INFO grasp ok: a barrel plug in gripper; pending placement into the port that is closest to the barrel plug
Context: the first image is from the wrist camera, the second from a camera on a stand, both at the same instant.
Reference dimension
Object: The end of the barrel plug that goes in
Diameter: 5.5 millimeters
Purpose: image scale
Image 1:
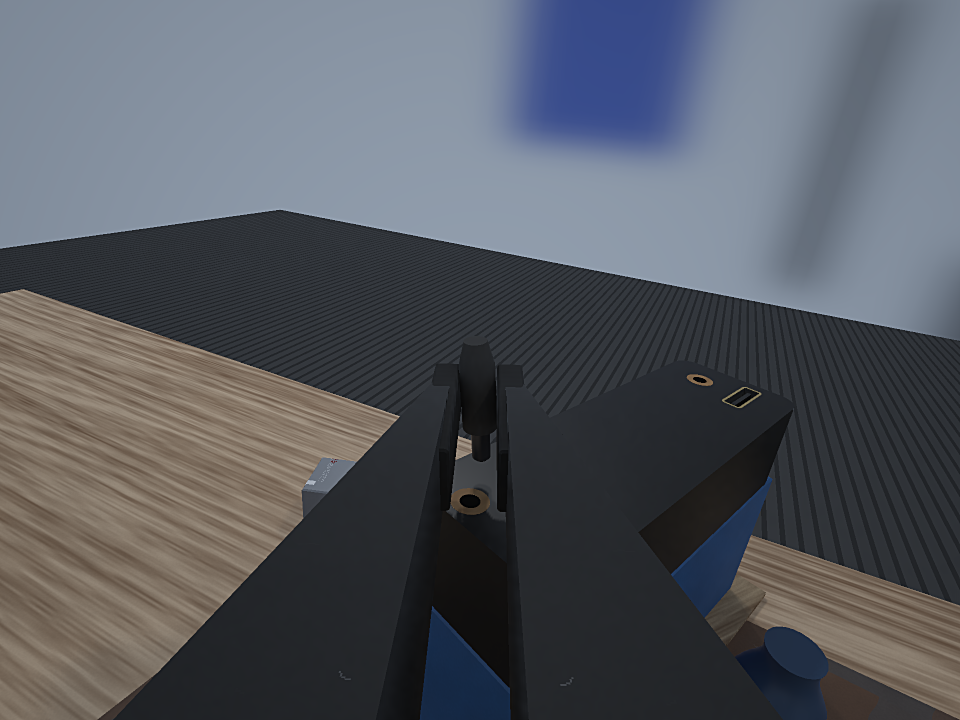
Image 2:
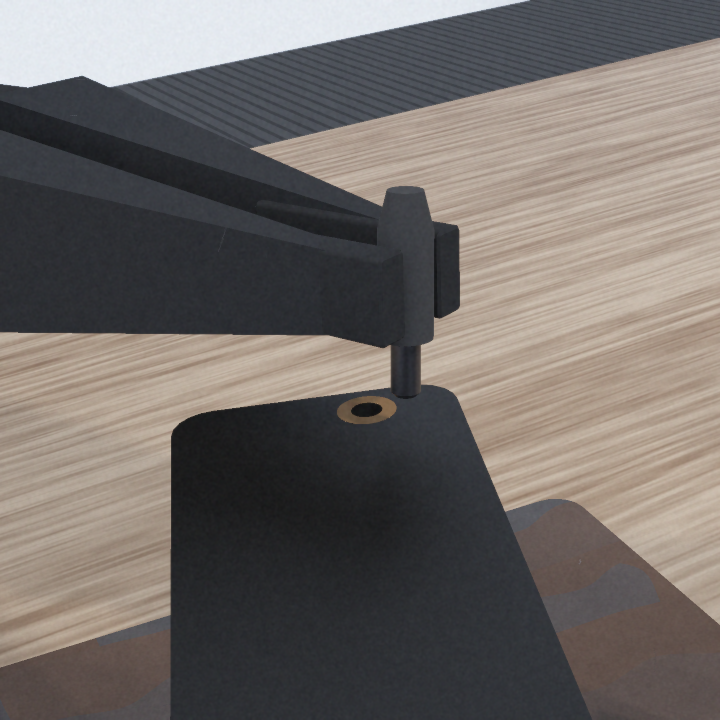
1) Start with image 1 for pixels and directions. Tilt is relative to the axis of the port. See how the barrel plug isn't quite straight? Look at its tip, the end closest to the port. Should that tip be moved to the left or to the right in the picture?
Left
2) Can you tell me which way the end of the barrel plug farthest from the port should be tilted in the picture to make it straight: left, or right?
Right
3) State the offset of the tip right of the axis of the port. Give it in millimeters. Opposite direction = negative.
2.0
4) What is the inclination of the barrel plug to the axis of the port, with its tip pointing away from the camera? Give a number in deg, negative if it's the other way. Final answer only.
1
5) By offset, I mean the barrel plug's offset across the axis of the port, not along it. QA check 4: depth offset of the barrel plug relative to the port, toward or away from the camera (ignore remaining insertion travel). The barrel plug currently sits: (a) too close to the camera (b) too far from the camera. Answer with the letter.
b
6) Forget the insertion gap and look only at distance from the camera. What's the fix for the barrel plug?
Move it toward the camera.
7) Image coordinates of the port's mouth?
(470, 501)
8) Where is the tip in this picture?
(481, 458)
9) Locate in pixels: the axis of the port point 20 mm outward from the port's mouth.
(476, 441)
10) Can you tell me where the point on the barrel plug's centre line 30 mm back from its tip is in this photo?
(476, 367)
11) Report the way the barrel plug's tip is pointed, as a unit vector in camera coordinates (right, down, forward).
[0.04, 0.91, 0.42]
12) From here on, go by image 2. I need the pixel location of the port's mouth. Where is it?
(366, 409)
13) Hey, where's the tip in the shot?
(405, 395)
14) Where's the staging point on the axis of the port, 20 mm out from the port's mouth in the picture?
(357, 313)
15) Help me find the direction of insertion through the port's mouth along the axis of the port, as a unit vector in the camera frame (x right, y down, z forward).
[0.09, 0.90, 0.43]
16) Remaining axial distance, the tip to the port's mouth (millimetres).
6.9 mm
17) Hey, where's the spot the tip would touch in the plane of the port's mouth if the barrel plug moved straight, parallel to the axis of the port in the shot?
(408, 428)
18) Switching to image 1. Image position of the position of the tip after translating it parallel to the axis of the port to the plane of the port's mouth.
(479, 477)
